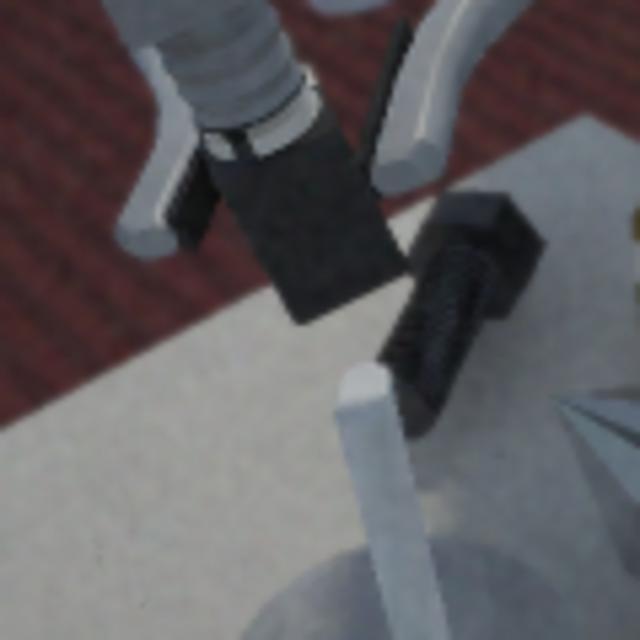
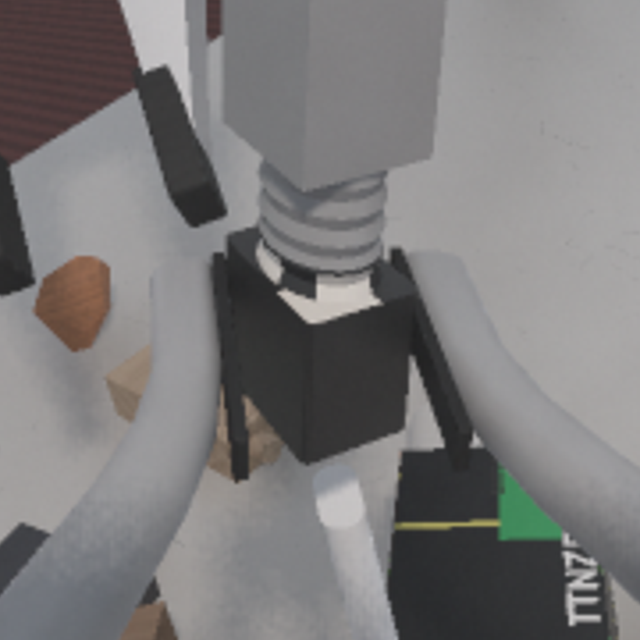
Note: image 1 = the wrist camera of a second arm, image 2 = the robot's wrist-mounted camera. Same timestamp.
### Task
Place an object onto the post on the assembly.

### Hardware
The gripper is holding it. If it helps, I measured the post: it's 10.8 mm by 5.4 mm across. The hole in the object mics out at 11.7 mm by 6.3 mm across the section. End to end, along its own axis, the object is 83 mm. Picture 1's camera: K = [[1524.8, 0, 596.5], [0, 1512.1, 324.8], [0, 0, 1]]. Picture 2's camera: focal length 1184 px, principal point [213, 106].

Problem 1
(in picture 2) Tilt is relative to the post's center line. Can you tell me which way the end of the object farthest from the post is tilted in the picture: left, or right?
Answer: Right
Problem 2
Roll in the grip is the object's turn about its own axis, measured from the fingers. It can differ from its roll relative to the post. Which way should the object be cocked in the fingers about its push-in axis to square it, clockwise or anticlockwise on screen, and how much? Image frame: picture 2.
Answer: clockwise, 23°
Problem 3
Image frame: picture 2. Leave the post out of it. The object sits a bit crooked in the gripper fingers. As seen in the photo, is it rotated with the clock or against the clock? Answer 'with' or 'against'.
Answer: against
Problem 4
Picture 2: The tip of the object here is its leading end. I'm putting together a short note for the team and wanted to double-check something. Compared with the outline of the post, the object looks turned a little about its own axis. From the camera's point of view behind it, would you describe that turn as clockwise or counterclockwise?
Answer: Counterclockwise
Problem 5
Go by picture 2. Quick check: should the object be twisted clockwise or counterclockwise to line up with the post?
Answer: clockwise
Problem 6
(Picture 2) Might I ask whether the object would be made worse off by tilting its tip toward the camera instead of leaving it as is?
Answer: No
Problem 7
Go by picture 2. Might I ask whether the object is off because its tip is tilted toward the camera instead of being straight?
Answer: No
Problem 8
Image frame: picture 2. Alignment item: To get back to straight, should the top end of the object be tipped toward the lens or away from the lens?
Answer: The top end should be tipped 3° away from the lens.
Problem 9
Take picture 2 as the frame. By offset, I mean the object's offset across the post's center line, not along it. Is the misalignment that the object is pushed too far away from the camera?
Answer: No
